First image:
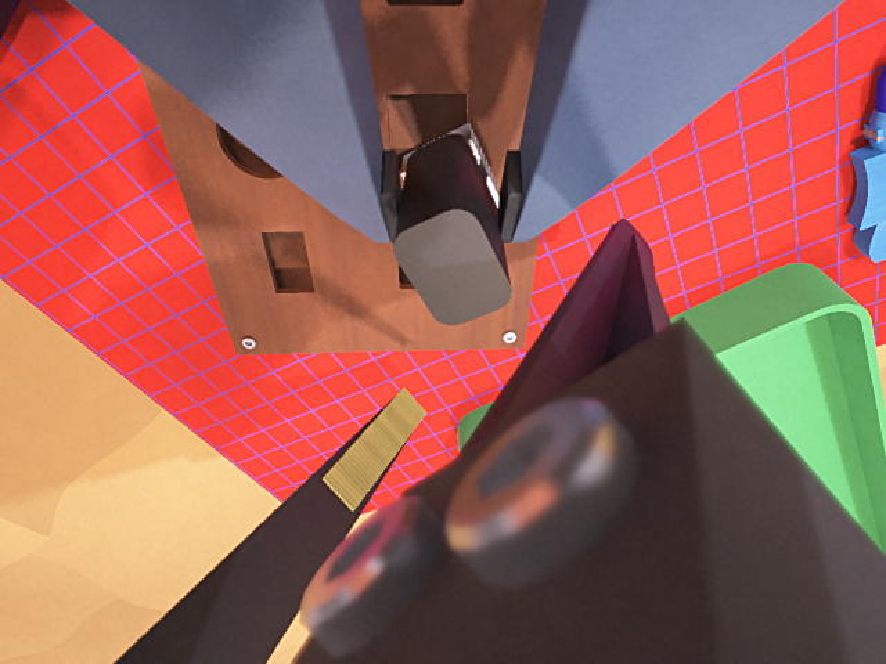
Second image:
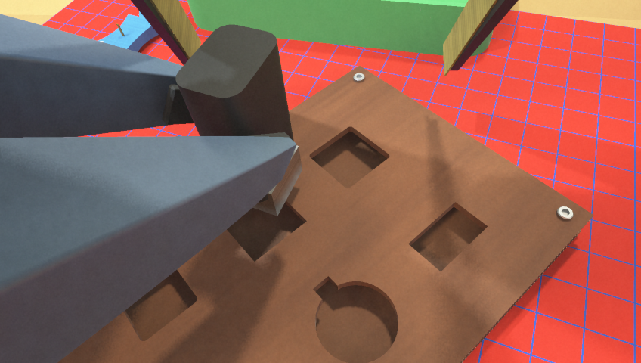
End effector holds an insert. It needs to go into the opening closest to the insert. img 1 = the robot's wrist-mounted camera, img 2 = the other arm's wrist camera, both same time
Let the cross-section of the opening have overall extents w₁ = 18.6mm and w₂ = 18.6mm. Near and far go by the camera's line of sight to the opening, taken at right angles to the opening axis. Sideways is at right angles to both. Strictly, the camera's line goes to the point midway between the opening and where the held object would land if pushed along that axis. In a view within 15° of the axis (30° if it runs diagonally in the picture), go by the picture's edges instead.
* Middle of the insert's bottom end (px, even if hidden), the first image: [452, 170]
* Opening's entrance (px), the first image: [428, 135]
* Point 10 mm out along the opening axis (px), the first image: [428, 150]
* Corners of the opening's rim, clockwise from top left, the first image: [386, 94], [468, 93], [466, 173], [391, 174]
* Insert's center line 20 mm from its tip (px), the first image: [452, 206]
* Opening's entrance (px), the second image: [261, 220]
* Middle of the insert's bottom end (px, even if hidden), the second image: [264, 185]
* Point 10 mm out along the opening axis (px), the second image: [254, 200]
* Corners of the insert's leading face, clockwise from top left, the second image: [253, 157], [300, 172], [277, 215], [227, 198]
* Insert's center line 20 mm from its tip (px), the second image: [251, 140]
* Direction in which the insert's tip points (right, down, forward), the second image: [0.05, 0.57, 0.82]
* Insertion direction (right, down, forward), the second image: [0.08, 0.59, 0.80]
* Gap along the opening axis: 5.5 mm
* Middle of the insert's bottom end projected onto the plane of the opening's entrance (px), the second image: [268, 196]
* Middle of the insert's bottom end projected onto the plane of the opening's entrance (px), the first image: [451, 161]
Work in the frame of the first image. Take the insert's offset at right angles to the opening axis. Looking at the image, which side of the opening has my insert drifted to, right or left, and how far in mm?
Right, 5.1 mm
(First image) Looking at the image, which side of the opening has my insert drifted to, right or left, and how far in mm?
Right, 5.1 mm
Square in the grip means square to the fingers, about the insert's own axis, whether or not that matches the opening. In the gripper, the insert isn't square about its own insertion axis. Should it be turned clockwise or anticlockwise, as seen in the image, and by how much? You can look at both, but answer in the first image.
clockwise, 26°
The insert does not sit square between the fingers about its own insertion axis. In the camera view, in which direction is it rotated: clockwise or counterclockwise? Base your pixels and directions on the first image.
Counterclockwise
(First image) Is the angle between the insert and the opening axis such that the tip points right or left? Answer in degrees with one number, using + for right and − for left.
2
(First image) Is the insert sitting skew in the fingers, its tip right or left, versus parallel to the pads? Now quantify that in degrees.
0°
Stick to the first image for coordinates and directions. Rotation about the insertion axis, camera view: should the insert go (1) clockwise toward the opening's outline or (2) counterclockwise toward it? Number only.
1
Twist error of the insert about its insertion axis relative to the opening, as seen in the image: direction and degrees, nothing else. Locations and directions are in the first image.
counterclockwise 26°
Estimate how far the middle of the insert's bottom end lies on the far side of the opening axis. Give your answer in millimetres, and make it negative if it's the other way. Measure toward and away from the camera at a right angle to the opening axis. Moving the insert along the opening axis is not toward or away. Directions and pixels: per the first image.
6.7
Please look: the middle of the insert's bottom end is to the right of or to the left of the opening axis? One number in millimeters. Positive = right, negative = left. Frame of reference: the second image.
4.0
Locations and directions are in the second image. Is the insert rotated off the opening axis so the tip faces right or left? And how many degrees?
1° left
